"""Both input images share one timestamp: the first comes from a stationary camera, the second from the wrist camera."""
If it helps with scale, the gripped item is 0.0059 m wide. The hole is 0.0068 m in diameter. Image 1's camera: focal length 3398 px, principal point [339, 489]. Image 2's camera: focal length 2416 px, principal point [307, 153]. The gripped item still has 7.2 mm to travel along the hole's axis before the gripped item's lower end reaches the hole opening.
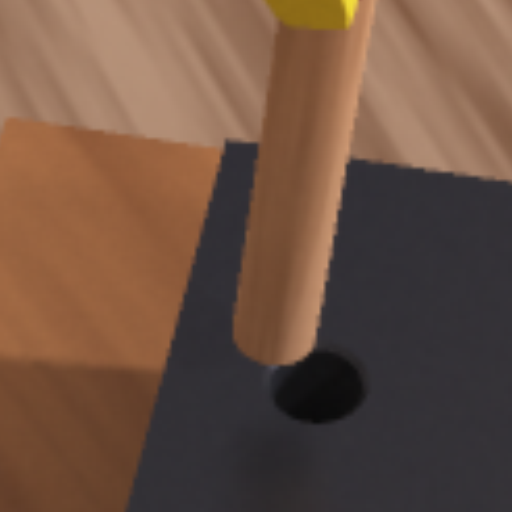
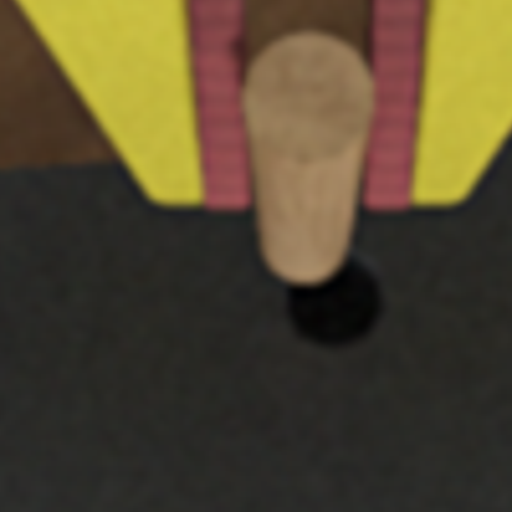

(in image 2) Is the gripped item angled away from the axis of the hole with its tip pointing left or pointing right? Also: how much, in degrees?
0°

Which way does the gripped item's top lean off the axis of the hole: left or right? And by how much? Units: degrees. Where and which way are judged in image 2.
0°

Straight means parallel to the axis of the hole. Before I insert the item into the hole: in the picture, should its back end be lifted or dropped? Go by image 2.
Lifted

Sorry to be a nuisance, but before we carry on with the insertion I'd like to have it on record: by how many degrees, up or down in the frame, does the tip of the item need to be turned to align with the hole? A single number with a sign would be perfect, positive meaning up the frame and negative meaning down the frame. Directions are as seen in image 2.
-6°

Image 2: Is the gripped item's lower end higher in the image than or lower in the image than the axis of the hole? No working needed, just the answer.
Higher

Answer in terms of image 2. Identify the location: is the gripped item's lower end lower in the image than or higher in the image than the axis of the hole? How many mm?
Higher, 2.6 mm
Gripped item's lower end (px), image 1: [273, 332]
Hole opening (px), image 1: [316, 381]
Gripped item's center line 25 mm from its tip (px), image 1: [313, 93]
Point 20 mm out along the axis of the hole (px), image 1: [320, 195]
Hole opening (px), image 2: [333, 295]
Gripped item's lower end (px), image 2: [304, 238]
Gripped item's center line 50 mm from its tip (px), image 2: [307, 123]
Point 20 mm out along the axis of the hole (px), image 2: [338, 237]
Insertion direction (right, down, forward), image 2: [-0.01, 0.24, 0.97]
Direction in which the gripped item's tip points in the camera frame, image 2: [0.00, 0.14, 0.99]
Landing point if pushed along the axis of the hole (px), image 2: [303, 259]
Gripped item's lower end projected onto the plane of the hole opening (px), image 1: [273, 396]
